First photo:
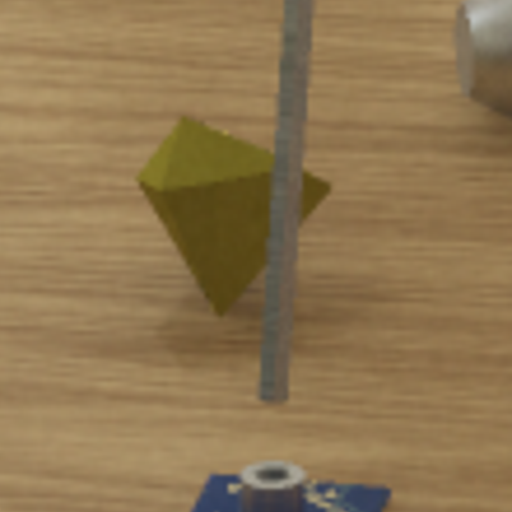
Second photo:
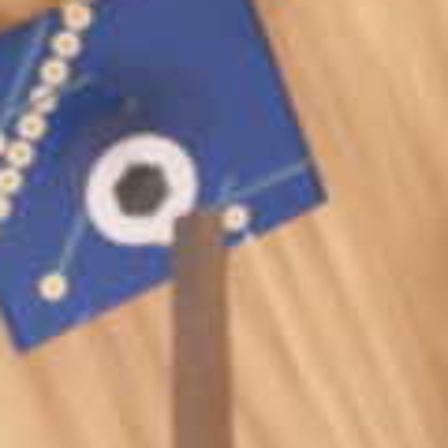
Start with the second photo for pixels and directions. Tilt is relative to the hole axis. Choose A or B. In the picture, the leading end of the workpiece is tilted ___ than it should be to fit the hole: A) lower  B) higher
B
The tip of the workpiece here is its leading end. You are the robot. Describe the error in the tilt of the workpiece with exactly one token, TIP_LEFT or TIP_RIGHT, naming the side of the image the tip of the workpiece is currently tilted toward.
TIP_RIGHT
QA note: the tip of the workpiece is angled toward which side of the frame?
Right
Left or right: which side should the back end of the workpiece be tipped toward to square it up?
Right
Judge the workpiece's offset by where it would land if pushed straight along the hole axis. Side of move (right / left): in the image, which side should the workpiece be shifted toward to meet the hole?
Left
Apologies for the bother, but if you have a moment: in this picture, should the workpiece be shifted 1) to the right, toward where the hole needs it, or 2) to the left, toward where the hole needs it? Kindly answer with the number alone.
2
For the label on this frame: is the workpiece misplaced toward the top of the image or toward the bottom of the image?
Top
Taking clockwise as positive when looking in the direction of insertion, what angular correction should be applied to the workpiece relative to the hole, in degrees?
-20°
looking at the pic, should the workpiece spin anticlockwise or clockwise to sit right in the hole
anticlockwise
